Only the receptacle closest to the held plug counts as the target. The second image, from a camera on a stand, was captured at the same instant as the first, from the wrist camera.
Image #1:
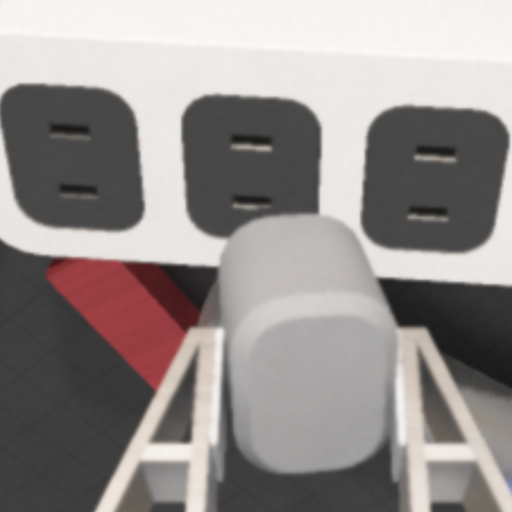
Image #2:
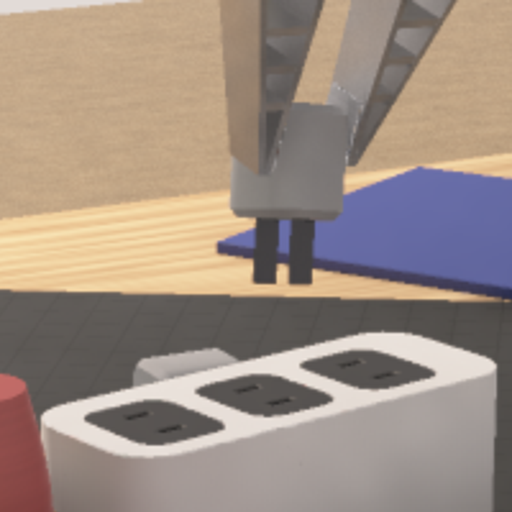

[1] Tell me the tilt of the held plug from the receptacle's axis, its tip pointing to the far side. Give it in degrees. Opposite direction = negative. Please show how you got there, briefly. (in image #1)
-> Tip at [278, 246]
30 mm back along its center line: [304, 346]
If it were straight, that would be at [257, 376]
The difference has a component of 33.4 px to the near side
At about 5.48 px/mm, that's 33.4 / 5.48 = 6.1 mm
Its rear end leans asin(6.1 / 30) = 12° that way, so its tip points to the far side
=> 12
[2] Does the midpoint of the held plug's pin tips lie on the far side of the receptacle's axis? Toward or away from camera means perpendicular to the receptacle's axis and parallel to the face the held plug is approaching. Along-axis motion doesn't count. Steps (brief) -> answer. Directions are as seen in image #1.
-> Image #1: tip at [278, 246], receptacle at [251, 172]
Image #2: tip at [281, 284], receptacle at [264, 394]
Let g be the gap along the axis, d the offset away from image #1's camera, and s the offset to the right in image #1
s ≈ 6.8 mm
In image #1 it looks 10.4 mm out along the axis: 0.54 g + 0.84 d - 0.03 s = 10.4
In image #2 it looks 25.9 mm out along the axis: 0.95 g - 0.26 d + 0.15 s = 25.9
Solving: g = 25.2 mm, d = -3.6 mm
=> No
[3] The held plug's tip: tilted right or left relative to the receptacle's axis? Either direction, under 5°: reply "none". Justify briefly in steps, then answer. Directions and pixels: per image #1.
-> Tip at [278, 246]
30 mm back along its center line: [304, 346]
If it were straight, that would be at [257, 376]
The difference has a component of 39.9 px right
At about 7.49 px/mm, that's 39.9 / 7.49 = 5.3 mm
Its rear end leans asin(5.3 / 30) = 10° that way, so its tip points left
=> Left
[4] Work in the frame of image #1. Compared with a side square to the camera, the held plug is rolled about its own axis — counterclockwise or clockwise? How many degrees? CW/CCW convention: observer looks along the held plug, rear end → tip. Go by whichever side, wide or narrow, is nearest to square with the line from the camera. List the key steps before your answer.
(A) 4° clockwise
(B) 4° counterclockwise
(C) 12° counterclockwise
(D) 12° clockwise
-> Across its tip, its midline runs from [258, 248] to [298, 245]
Square to the camera, that would run from [259, 251] to [297, 241]
So it's rolled about 12° clockwise
=> D
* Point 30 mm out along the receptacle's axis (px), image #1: [229, 273]
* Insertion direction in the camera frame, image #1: [0.07, -0.62, 0.78]
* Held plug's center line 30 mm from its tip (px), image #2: [288, 156]
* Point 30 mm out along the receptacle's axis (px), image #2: [263, 271]
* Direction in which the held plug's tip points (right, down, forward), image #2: [-0.05, 0.99, 0.12]
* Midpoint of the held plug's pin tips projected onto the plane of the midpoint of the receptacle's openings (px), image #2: [281, 386]
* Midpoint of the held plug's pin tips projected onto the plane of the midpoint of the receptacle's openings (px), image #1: [291, 164]
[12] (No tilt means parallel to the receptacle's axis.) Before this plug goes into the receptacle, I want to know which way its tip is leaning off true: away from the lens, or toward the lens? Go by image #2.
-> Toward the lens
